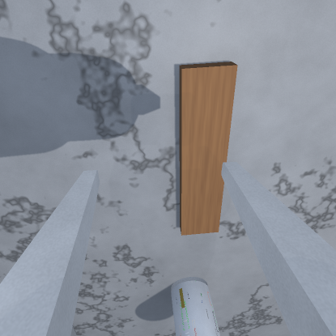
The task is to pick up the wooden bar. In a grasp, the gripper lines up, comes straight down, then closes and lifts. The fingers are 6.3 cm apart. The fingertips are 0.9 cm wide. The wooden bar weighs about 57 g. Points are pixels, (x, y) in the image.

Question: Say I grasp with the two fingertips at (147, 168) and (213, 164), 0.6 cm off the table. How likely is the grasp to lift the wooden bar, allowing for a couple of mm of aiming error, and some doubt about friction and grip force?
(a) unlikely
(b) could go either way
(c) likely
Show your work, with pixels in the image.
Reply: Way in: a finger hits the wooden bar at (215, 165).
Answer: a
